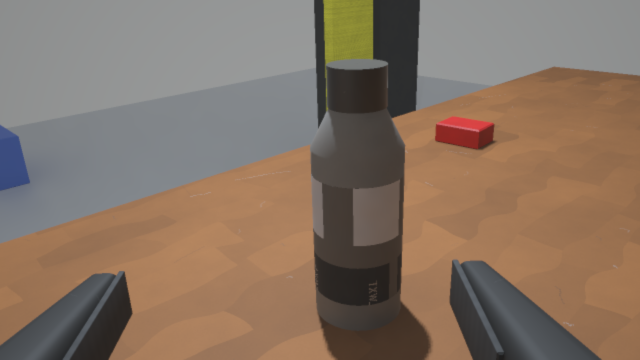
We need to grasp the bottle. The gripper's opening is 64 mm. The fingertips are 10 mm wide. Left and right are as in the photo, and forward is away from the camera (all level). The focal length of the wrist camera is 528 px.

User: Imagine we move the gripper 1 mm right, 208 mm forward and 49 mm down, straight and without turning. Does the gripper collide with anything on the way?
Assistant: Yes

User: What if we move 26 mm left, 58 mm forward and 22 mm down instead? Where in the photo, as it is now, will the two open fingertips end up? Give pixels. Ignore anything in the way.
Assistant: (120, 249) and (321, 243)

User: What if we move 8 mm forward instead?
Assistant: (142, 269) and (441, 259)

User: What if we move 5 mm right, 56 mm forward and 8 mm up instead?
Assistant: (207, 158) and (426, 150)

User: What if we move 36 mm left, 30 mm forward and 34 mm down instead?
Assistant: (56, 338) and (286, 330)
